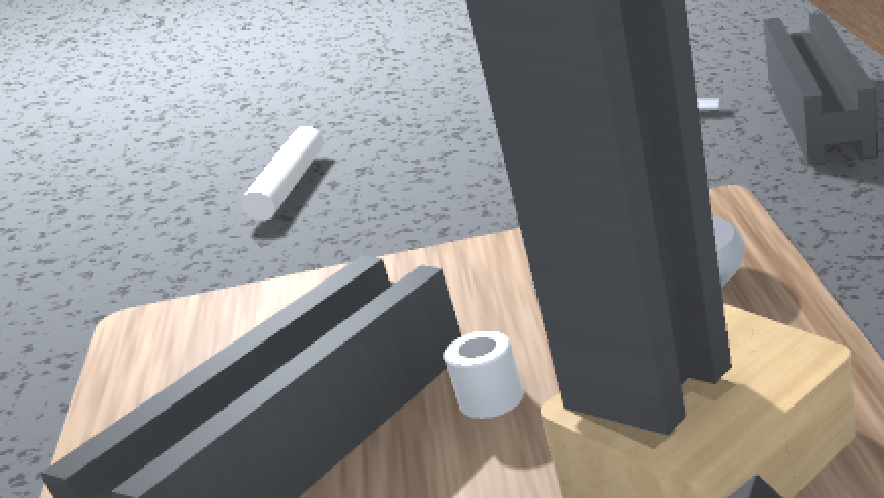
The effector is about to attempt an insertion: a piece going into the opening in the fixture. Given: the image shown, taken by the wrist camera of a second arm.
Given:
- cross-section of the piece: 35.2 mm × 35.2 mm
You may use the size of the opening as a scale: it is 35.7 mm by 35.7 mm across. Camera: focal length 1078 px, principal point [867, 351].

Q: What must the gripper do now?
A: Roll the piece 10° clockwise, as seen from its rear end. Then slide it straight in.

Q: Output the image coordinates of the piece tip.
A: [650, 390]

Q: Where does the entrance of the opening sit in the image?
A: [651, 396]

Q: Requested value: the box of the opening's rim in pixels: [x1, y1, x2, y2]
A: [572, 351, 728, 447]

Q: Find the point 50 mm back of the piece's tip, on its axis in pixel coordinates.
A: [622, 239]

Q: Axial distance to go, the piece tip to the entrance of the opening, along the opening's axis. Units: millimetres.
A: 2.1 mm

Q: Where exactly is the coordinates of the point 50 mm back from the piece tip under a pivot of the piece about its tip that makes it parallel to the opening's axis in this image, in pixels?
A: [622, 239]

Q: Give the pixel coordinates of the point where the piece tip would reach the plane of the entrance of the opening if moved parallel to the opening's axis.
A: [651, 396]
